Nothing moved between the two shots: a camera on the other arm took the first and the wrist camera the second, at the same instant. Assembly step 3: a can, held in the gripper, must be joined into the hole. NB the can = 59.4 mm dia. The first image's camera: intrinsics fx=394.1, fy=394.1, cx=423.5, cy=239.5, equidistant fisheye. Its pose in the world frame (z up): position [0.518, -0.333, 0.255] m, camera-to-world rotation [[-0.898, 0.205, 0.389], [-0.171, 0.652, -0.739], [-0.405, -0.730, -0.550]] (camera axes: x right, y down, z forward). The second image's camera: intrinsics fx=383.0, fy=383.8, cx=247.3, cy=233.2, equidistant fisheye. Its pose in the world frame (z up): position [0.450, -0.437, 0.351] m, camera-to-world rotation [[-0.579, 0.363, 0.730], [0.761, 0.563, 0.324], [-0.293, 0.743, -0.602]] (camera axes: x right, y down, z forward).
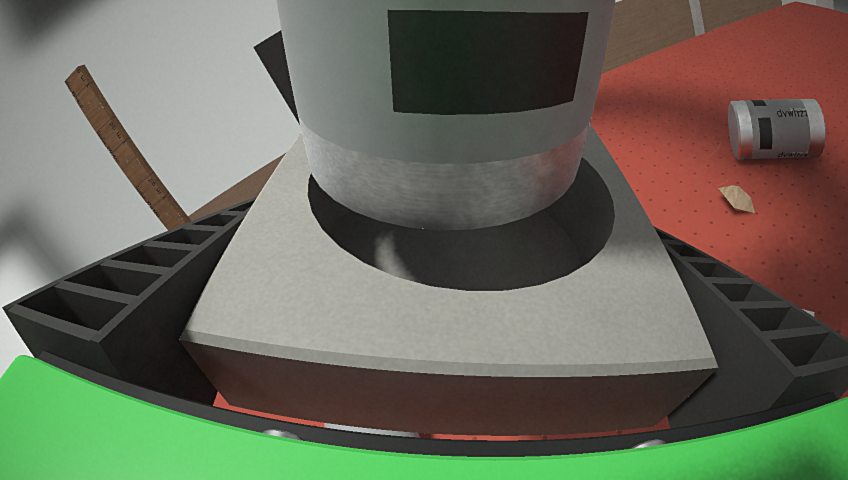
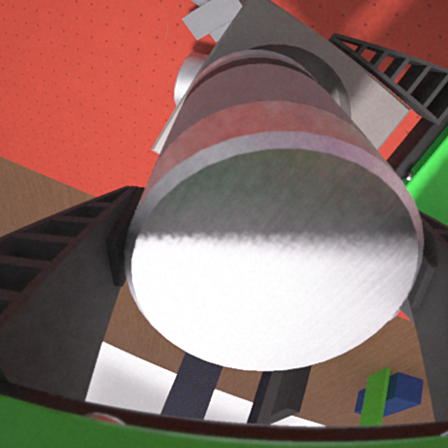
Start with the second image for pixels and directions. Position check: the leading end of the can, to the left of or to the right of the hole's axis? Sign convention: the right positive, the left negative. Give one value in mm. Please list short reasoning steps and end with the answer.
Leading end at (254, 119), hole at (276, 119)
Gap along the axis ≈ 2.5 mm
Pushed straight in, it lands at (254, 118)
Its miss has a component of 22.1 px to the left
Scale that way ≈ 2.37 px/mm
Offset = 22.1 / 2.37 = 9.3 mm
Final answer: -9.3

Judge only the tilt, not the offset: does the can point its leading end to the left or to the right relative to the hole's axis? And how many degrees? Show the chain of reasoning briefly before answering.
Leading end at (254, 119)
50 mm back along its center line: (262, 170)
If it were straight, that would be at (256, 158)
The difference has a component of 6.2 px to the right
At about 3.38 px/mm, that's 6.2 / 3.38 = 1.8 mm
Its rear end leans asin(1.8 / 50) = 2° that way, so its leading end points to the left
Final answer: left, 2 degrees

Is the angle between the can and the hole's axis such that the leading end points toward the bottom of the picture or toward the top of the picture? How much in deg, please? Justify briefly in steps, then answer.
Leading end at (254, 119)
50 mm back along its center line: (262, 170)
If it were straight, that would be at (256, 158)
The difference has a component of 12.4 px toward the bottom of the picture
At about 3.17 px/mm, that's 12.4 / 3.17 = 3.9 mm
Its rear end leans asin(3.9 / 50) = 4° that way, so its leading end points toward the top of the picture
Final answer: up, 4 degrees

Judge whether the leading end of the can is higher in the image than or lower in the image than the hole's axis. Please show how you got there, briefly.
Leading end at (254, 119), hole at (276, 119)
Gap along the axis ≈ 2.5 mm
Pushed straight in, it lands at (254, 118)
Its miss has a component of 1.6 px toward the top of the picture
Scale that way ≈ 2.28 px/mm
Offset = 1.6 / 2.28 = 0.7 mm
Final answer: higher

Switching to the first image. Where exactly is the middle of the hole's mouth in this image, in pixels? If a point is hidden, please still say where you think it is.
(464, 173)

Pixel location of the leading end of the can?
(443, 143)

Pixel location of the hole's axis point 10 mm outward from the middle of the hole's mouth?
(469, 130)

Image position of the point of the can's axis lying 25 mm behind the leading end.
(445, 34)

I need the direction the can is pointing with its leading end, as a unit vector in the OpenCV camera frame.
[0.01, 0.70, 0.72]

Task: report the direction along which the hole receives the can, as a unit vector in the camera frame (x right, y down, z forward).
[-0.03, 0.75, 0.67]

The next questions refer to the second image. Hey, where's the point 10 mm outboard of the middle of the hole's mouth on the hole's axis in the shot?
(278, 125)

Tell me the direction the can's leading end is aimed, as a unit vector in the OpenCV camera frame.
[-0.03, -0.57, 0.82]

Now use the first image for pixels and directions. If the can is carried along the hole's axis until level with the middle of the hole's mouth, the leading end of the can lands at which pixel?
(443, 152)
